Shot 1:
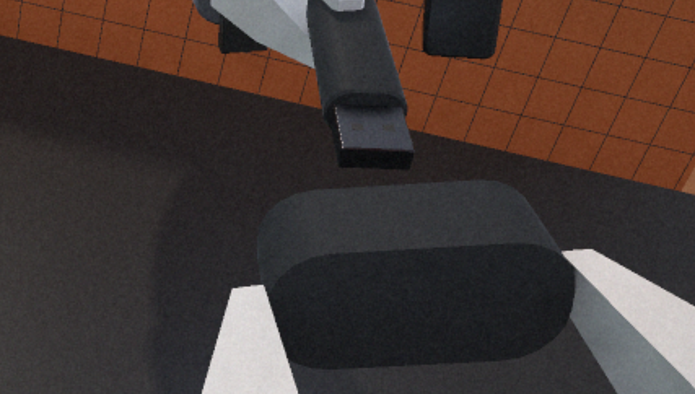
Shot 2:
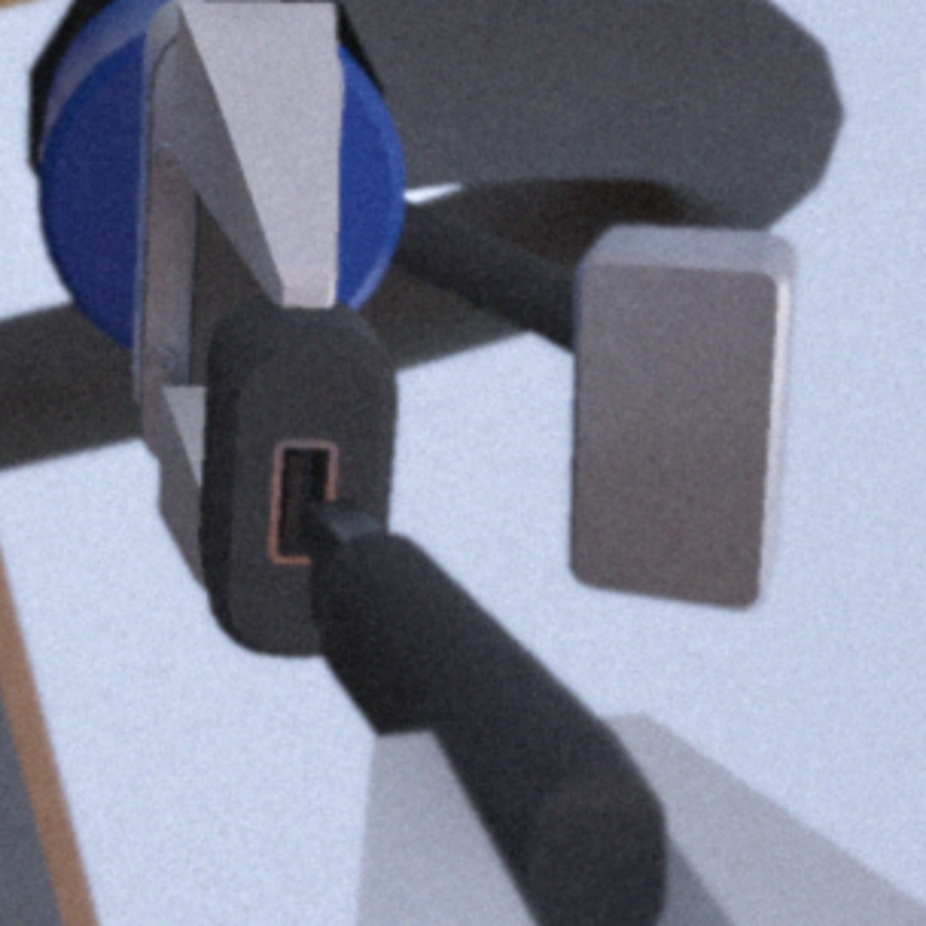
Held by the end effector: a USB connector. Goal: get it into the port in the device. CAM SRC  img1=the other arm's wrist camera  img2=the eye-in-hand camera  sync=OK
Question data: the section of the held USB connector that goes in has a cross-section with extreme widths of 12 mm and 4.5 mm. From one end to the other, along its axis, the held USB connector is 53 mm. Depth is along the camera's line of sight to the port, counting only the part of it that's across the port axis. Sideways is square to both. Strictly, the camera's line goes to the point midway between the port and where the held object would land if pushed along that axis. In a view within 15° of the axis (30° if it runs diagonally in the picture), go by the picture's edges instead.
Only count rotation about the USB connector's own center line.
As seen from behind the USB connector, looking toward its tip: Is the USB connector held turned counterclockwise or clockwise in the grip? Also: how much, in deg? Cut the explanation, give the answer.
0 deg
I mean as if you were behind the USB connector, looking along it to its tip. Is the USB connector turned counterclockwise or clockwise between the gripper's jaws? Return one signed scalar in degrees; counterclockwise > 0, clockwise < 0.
0
